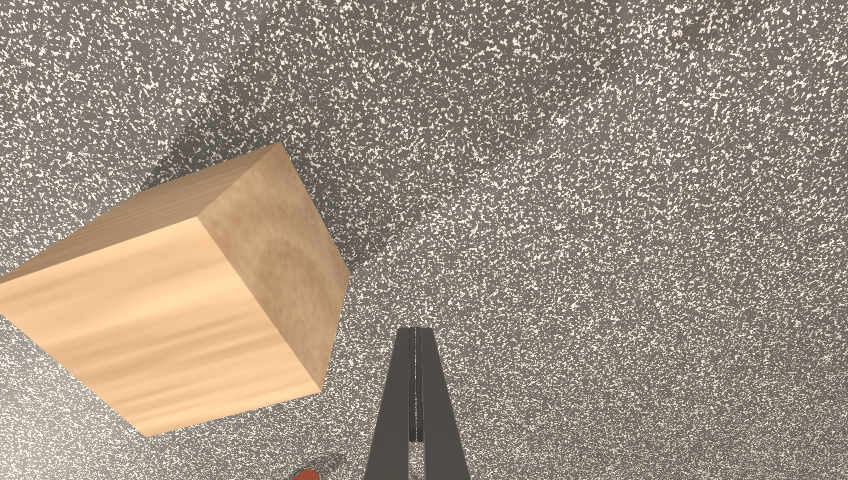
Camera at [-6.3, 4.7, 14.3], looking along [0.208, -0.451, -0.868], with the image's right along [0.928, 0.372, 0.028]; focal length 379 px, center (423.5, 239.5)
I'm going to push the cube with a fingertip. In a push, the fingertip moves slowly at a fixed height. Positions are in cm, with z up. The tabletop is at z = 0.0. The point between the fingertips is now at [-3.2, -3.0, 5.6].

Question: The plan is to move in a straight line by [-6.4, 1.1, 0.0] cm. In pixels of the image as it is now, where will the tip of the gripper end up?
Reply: [201, 239]

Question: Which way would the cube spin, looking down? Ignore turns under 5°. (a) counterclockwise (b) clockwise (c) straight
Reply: a

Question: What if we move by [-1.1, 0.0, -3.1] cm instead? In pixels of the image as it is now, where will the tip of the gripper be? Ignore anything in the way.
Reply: [386, 265]

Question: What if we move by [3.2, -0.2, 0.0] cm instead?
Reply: [505, 361]

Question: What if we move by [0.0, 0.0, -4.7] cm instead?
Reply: [414, 252]

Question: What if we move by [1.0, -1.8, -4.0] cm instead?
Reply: [420, 301]
